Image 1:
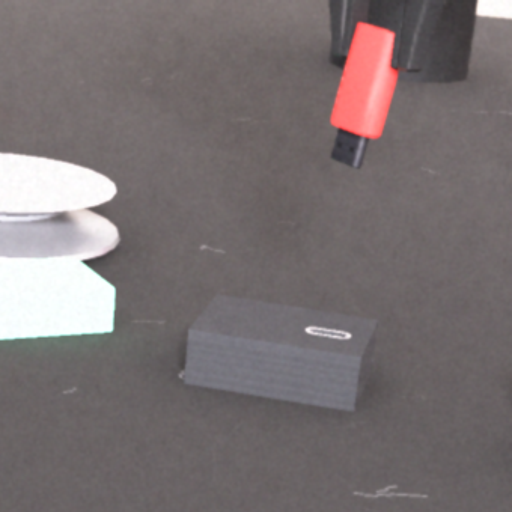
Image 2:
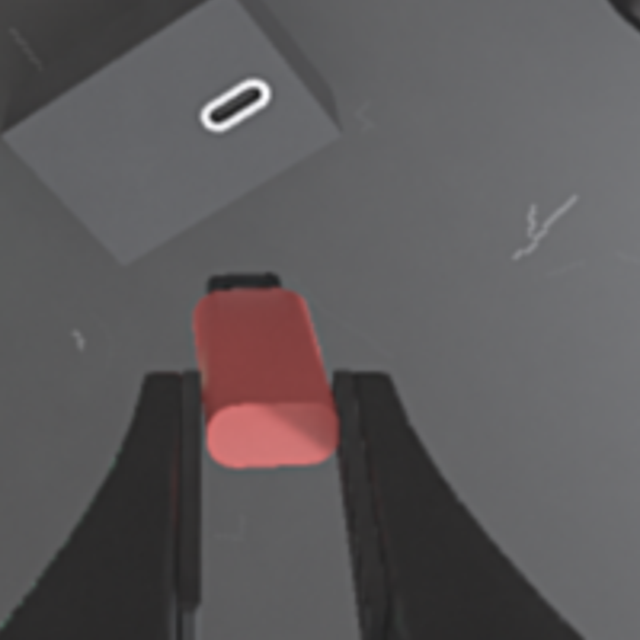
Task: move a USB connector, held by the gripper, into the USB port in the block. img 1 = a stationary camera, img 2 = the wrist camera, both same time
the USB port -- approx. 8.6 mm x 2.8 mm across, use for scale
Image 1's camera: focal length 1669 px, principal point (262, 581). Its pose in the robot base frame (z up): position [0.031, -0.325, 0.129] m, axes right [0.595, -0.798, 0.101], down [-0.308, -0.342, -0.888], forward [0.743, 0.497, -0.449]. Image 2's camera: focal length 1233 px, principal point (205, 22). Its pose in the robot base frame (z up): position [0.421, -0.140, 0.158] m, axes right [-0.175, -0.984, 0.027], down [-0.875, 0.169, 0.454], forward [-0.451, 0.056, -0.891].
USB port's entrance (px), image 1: (328, 333)
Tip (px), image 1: (345, 163)
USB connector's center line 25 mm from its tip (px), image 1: (378, 44)
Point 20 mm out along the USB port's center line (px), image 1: (339, 245)
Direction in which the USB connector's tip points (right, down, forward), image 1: [-0.26, 0.90, 0.35]
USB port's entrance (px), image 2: (235, 105)
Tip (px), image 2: (243, 282)
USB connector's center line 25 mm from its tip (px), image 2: (269, 414)
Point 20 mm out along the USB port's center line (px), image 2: (243, 188)
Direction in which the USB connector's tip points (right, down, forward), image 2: [-0.07, -0.28, 0.96]
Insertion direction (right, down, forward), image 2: [-0.03, -0.45, 0.89]
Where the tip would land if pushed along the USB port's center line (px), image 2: (228, 107)
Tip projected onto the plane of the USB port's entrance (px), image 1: (324, 331)
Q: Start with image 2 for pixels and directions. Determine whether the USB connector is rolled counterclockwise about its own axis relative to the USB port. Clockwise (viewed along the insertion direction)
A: No
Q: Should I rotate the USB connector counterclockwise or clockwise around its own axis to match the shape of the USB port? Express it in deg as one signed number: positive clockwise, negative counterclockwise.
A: -35
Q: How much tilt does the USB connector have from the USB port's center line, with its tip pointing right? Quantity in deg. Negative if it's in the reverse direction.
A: -3
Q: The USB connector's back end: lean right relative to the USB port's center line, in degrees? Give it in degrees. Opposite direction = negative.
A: 3
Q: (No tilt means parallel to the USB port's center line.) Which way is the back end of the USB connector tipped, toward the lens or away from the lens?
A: Toward the lens
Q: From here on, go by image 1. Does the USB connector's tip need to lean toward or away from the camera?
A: It needs to lean away from the camera.
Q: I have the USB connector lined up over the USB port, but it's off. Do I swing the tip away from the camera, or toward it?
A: Away from the camera.
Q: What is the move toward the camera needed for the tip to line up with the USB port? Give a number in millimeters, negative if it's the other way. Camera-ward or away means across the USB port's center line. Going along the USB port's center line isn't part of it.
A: 0.5
